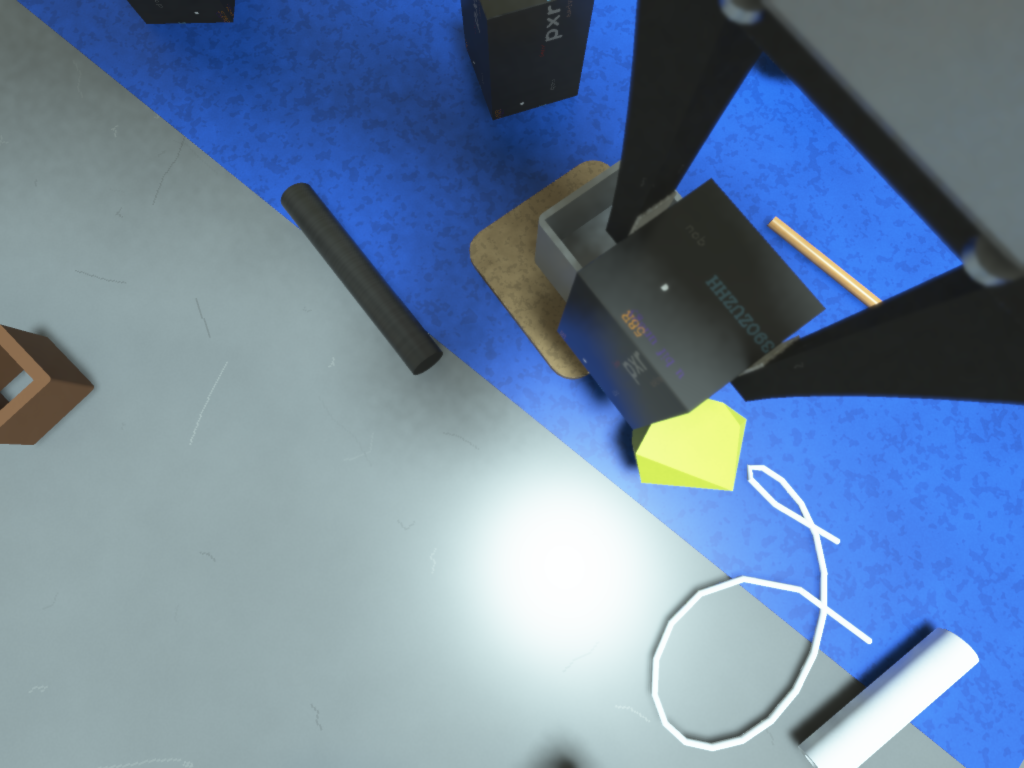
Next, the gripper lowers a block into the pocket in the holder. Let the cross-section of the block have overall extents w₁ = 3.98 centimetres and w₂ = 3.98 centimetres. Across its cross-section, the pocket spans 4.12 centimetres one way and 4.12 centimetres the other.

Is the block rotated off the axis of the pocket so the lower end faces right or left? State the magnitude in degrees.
0°

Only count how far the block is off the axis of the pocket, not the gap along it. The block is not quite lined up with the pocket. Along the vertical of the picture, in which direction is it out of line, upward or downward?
Downward
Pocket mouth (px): [628, 232]
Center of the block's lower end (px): [642, 344]
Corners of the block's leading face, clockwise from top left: [556, 331], [651, 263], [728, 357], [632, 429]
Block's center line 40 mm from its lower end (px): [687, 303]
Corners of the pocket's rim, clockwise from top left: [544, 219], [638, 155], [713, 244], [618, 312]
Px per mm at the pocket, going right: 2.9
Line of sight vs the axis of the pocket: 30°
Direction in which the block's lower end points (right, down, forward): [0.00, 0.17, 0.99]
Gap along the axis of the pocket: 1.3 mm
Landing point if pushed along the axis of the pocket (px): [641, 345]
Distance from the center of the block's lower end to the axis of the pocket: 39.9 mm
